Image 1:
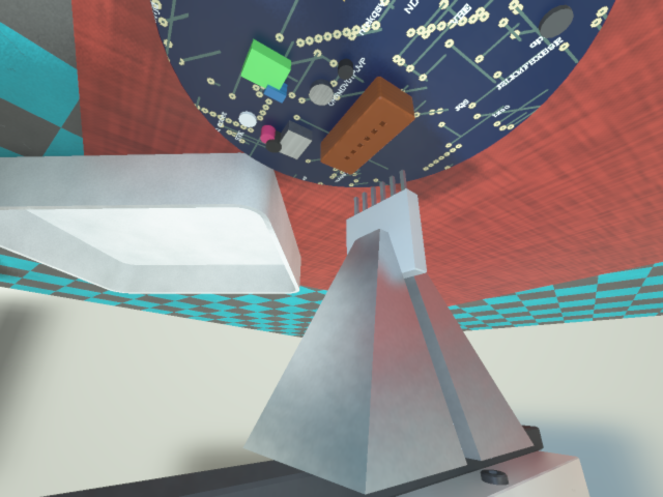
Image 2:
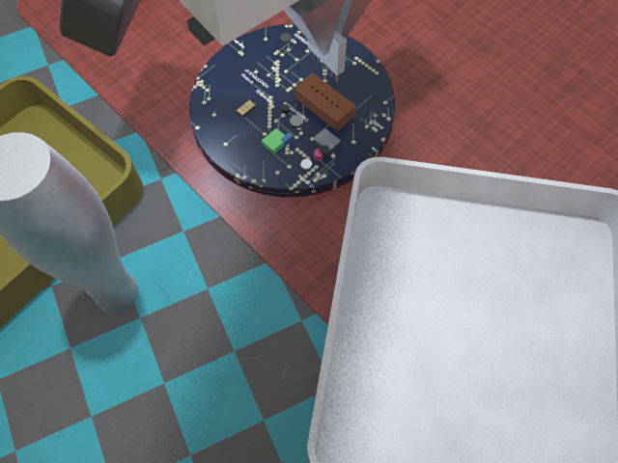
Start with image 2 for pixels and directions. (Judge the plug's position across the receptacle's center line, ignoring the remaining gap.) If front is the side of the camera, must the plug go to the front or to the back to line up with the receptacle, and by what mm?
To the front, 3.4 mm.
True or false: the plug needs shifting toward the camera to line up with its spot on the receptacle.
True
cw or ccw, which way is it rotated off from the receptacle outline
cw
